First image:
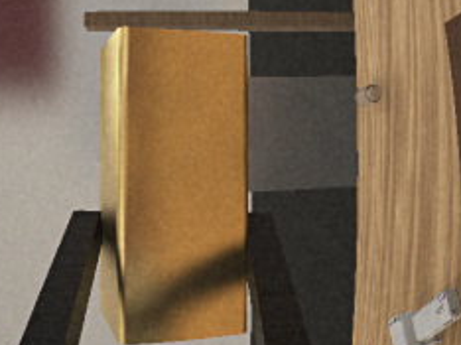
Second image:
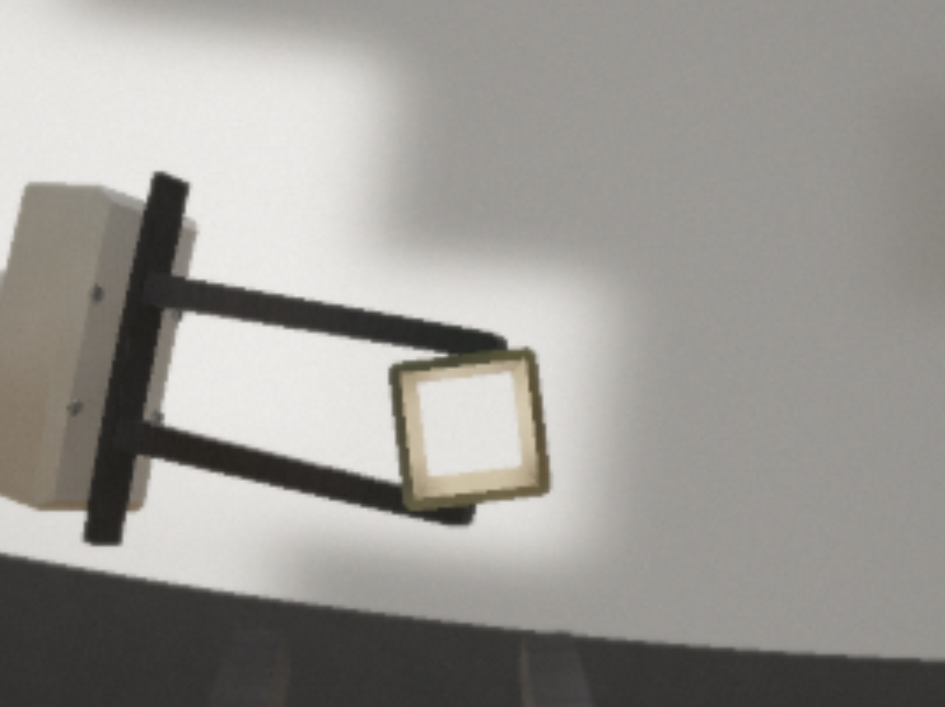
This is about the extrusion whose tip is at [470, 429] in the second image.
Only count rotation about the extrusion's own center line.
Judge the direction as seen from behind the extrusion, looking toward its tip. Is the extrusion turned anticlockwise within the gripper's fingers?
No
